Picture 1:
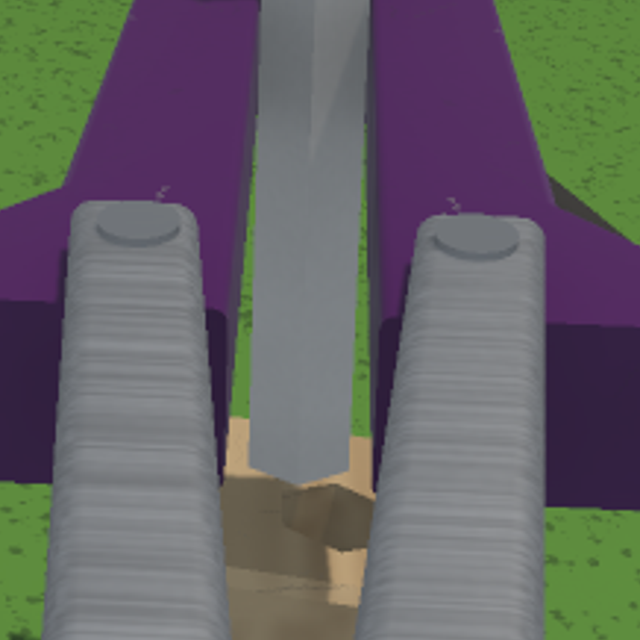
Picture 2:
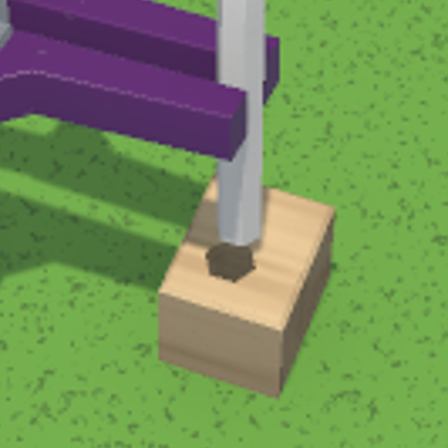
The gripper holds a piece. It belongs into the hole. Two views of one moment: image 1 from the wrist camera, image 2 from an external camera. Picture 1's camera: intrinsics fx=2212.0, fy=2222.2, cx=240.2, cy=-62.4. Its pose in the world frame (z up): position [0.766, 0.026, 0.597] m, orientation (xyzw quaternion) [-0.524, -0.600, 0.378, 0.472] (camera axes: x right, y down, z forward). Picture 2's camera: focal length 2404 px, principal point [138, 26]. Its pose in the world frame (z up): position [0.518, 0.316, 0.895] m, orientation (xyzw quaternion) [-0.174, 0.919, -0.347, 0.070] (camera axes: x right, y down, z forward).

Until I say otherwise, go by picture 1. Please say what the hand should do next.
Tilt the piece's upper end 8° right and 5° to the far side, pivoting on its tip. Shift the piece 4 mm right. Then guide it straight in.
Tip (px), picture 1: [298, 452]
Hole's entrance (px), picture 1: [338, 516]
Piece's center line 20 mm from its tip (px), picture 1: [307, 228]
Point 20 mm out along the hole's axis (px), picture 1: [384, 291]
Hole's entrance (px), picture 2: [230, 261]
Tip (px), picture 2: [239, 230]
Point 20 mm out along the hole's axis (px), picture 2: [232, 199]
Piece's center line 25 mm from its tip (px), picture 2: [240, 136]
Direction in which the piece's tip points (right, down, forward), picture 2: [0.02, 0.77, 0.63]
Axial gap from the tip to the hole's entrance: 5 mm
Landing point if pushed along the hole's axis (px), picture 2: [238, 245]
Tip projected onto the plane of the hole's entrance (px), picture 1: [288, 507]
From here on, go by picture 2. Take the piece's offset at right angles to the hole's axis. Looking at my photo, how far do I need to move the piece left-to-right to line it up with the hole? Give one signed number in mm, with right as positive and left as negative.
-2 mm
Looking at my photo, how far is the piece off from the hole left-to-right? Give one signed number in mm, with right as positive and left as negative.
+2 mm
